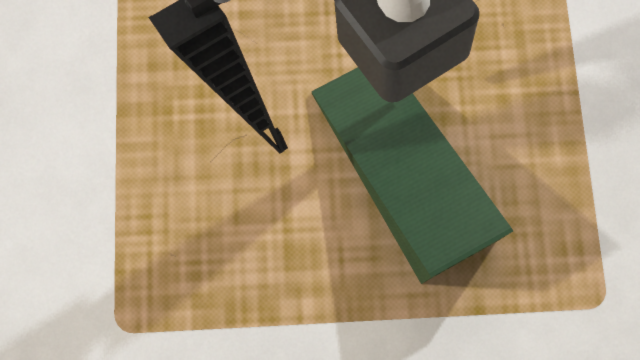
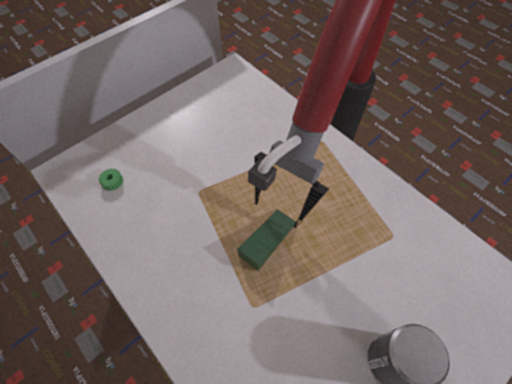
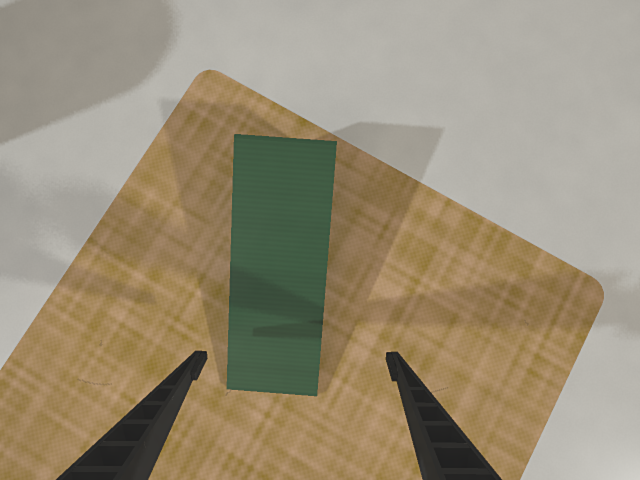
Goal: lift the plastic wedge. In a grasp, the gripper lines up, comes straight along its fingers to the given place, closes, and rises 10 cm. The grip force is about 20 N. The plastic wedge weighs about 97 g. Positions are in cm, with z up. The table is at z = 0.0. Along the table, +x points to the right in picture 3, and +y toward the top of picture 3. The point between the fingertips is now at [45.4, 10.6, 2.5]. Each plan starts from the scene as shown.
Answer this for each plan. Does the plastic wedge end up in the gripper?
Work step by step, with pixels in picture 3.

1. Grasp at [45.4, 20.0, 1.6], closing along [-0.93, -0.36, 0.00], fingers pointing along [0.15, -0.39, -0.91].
Open fingertips: [225, 183] and [371, 129]
Their height above the table: 1.6 cm
Way in: clear.
The fingers overlap it by 2.3 cm from their tips.
They meet a corner or a slope.
That's too steep for friction to hold.
Answer: No

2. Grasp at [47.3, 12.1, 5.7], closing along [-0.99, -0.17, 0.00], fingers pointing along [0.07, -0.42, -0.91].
Open fingertips: [233, 349] and [453, 310]
Their height above the table: 5.7 cm
Way in: clear.
Between the pads: nothing. They close 5.4 cm short of it.
Answer: No

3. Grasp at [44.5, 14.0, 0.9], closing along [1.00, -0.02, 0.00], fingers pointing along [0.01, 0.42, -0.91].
Open fingertips: [204, 275] and [360, 278]
Their height above the table: 0.9 cm
Way in: clear.
The fingers overlap it by 1.1 cm from their tips.
Width at the pads: 4.4 cm
Once gripped, the pads press on it head-on.
Weight: about 97 g
Center of mass: [283, 239]
The pads can hold that.
Answer: Yes
